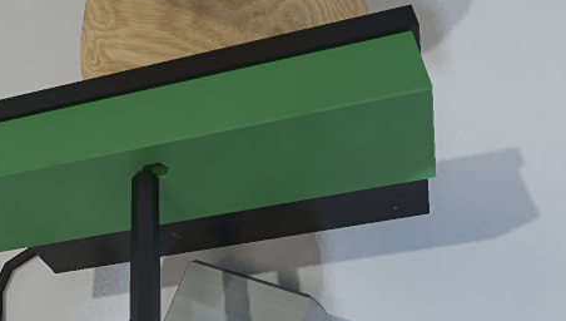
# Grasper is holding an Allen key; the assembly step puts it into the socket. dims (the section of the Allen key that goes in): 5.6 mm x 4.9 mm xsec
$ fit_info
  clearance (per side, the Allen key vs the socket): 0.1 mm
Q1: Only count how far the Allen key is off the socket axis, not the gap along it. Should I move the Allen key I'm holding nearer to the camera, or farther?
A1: I should move it nearer.
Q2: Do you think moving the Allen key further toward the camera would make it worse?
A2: No
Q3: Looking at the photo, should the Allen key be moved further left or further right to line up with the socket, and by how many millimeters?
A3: Further right, 2.2 mm
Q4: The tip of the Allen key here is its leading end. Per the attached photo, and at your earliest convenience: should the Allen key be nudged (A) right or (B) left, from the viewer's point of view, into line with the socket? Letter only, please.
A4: A
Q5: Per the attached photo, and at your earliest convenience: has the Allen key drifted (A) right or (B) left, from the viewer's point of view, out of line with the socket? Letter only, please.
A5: B
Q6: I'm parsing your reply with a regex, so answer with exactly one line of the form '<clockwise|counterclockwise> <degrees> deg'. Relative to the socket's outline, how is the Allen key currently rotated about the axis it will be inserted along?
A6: clockwise 19 deg
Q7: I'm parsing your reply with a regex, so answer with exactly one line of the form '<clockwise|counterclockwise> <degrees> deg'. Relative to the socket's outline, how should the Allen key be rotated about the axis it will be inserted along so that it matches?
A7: counterclockwise 19 deg
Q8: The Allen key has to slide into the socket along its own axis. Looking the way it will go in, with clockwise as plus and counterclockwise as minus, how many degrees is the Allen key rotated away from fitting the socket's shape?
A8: +19°
